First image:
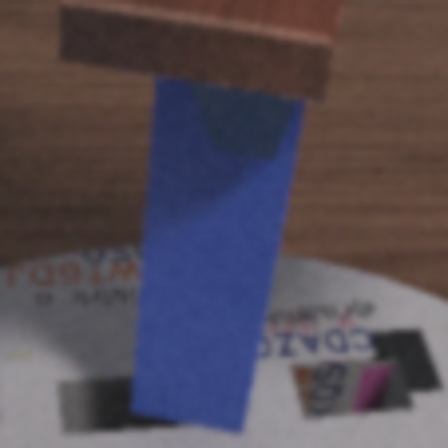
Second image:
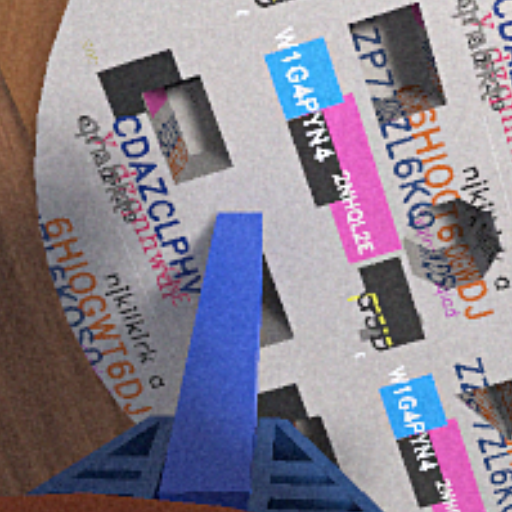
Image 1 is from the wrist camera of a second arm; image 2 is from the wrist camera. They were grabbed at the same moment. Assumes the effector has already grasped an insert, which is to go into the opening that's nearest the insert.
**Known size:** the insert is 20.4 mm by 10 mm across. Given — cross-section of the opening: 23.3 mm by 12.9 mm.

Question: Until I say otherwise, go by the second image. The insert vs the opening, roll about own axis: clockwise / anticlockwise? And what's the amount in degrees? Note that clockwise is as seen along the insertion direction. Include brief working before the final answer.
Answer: Across its leading end, its midline runs from (217, 254) to (262, 255)
Matched to the opening, that would run from (218, 261) to (261, 248)
So it's rolled about 20° clockwise
=> clockwise, 20 deg

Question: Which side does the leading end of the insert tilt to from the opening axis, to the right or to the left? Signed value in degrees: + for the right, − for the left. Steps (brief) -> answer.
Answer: Leading end at (240, 255)
50 mm back along its center line: (224, 389)
If it were straight, that would be at (209, 396)
The difference has a component of 14.3 px to the right
At about 6.33 px/mm, that's 14.3 / 6.33 = 2.3 mm
Its rear end leans asin(2.3 / 50) = 3° that way, so its leading end points to the left
=> -3

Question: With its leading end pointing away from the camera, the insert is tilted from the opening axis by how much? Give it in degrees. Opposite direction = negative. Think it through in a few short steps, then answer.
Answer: If it were straight, the insert would be seen about 27° from end-on
It's seen about 25° from end-on
Its rear end leans 27 - 25 = 2° nearer to the camera, so its leading end points further from the camera
=> +2

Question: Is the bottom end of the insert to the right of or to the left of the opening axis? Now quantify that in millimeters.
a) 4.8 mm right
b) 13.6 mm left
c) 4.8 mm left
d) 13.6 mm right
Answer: c

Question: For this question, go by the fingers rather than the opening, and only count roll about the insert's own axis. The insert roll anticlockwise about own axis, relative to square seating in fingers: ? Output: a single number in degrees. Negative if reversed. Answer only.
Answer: 0

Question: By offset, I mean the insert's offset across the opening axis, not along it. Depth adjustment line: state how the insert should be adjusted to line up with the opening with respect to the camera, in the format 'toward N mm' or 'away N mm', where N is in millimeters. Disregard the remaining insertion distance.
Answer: away 11.6 mm

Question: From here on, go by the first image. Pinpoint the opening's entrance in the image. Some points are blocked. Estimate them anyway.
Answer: (123, 403)

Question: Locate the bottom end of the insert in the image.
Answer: (192, 402)

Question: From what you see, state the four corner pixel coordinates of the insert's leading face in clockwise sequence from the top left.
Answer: (143, 370), (251, 392), (242, 435), (131, 411)

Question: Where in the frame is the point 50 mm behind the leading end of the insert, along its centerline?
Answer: (218, 200)

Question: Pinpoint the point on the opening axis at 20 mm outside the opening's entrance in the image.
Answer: (126, 327)

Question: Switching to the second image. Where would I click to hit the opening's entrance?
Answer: (252, 302)

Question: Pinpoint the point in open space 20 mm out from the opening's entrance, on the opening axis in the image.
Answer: (244, 353)

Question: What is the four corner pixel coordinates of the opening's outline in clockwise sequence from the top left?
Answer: (208, 266), (262, 250), (294, 338), (242, 353)

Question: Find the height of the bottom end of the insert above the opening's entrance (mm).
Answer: 0.7 mm

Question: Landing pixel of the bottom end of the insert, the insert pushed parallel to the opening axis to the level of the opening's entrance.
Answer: (240, 253)

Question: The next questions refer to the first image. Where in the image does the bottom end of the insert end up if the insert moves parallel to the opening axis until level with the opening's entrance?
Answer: (191, 404)

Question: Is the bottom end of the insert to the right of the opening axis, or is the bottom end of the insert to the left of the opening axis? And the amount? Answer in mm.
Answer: right, 12.5 mm
